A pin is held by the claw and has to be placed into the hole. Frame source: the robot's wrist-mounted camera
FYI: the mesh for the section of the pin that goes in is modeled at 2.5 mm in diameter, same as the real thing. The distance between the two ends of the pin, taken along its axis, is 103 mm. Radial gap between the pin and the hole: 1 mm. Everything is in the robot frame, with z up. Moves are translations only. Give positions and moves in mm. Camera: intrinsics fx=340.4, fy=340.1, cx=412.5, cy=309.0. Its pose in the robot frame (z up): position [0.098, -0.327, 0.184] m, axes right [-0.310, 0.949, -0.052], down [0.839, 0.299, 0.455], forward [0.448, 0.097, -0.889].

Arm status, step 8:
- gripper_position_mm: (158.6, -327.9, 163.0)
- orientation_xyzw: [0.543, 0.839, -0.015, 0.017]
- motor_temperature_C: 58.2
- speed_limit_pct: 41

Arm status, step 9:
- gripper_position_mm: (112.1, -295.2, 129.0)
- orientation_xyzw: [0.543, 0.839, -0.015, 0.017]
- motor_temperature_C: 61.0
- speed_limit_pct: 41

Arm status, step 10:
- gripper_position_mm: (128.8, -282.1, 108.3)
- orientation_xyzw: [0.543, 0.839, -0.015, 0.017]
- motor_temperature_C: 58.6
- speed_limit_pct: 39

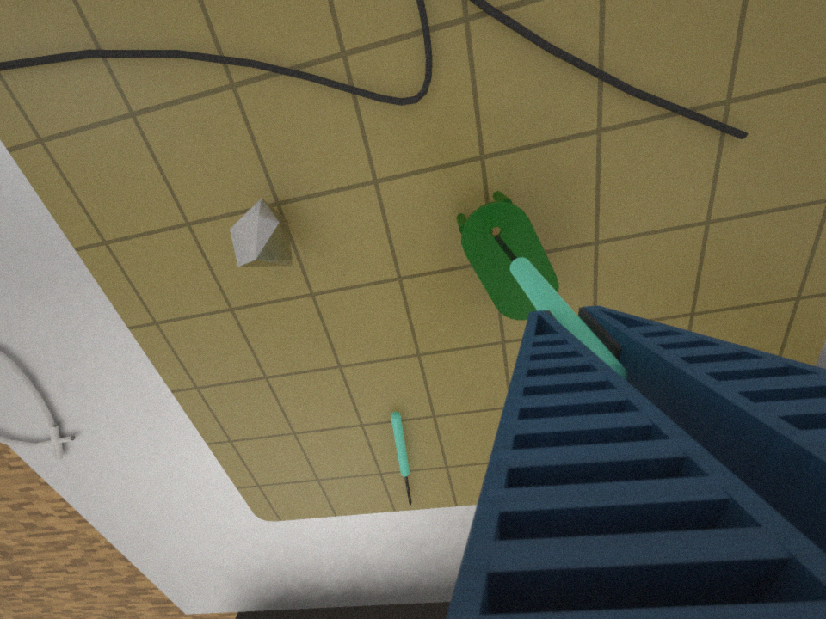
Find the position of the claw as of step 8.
(158.6, -327.9, 163.0)

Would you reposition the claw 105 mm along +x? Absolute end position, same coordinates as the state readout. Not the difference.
(233.8, -282.1, 108.3)

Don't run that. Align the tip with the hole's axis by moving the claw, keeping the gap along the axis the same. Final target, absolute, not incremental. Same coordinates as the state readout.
(127.5, -282.1, 108.3)

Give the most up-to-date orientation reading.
[0.543, 0.839, -0.015, 0.017]
